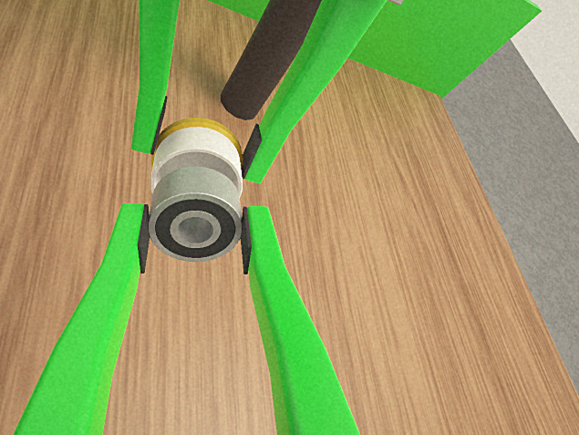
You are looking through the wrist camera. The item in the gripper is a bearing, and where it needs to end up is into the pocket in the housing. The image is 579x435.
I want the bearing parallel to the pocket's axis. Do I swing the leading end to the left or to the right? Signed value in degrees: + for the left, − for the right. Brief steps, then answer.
Leading end at (196, 203)
10 mm back along its center line: (195, 219)
If it were straight, that would be at (195, 219)
The difference has a component of 0.0 px to the right
At about 2.65 px/mm, that's 0.0 / 2.65 = 0.0 mm
Its back end leans asin(0.0 / 10) = 0° that way
Answer: 0
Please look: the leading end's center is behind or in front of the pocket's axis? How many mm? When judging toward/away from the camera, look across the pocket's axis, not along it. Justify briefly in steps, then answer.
Leading end at (196, 203), pocket at (196, 188)
Gap along the axis ≈ 11.9 mm
Pushed straight in, it lands at (196, 185)
Its miss has a component of 2.7 px toward the viewer
Scale that way ≈ 1.91 px/mm
Offset = 2.7 / 1.91 = 1.4 mm
Answer: In front, 1.4 mm
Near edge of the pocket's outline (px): (197, 151)
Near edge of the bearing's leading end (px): (197, 166)
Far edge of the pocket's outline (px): (196, 219)
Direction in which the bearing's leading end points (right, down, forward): [-0.05, -0.67, 0.74]
